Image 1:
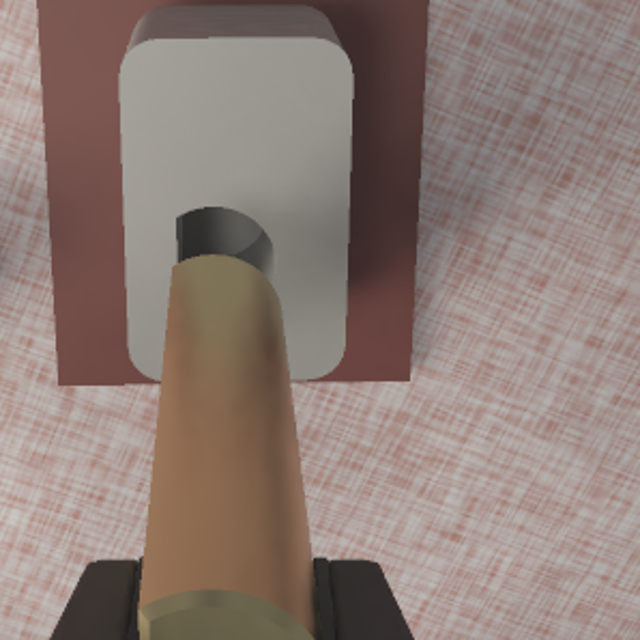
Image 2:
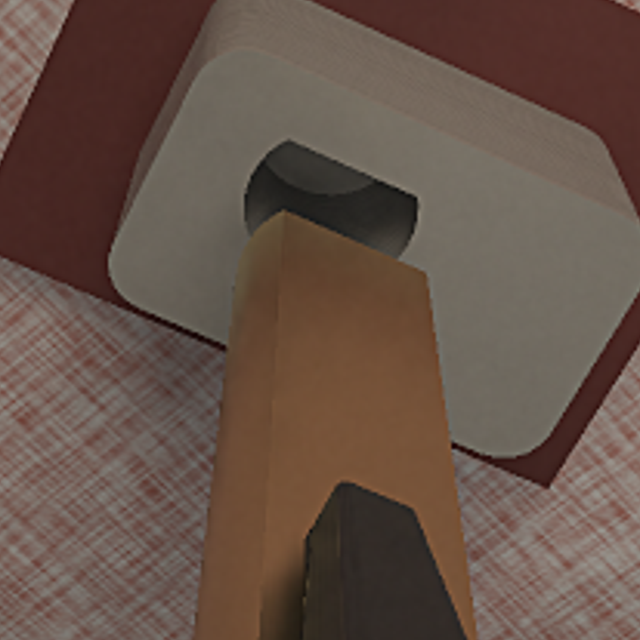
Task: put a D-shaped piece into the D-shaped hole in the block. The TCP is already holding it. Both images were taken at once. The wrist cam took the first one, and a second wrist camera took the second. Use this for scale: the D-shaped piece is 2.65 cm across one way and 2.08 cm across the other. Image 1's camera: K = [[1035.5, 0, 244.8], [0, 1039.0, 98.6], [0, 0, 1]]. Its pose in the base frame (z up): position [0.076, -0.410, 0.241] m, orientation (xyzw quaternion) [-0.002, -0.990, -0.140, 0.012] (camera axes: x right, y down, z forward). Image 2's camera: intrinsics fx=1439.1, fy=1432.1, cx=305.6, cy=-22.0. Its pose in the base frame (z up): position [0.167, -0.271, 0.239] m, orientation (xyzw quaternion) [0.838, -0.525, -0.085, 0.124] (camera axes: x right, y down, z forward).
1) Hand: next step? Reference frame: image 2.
It's lined up and straight, so push it straight in.
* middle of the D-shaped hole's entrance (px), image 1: [213, 265]
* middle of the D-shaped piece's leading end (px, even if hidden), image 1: [212, 315]
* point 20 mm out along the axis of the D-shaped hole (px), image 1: [212, 310]
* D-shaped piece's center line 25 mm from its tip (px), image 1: [212, 386]
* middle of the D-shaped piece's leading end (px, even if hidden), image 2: [331, 281]
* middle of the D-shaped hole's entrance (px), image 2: [330, 209]
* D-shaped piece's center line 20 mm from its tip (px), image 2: [332, 361]
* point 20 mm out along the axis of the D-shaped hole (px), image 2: [331, 273]
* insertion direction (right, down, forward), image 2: [0.01, -0.30, 0.95]
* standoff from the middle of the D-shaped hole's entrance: 22.2 mm
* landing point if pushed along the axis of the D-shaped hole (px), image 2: [330, 209]
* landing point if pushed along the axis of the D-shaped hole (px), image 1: [213, 265]
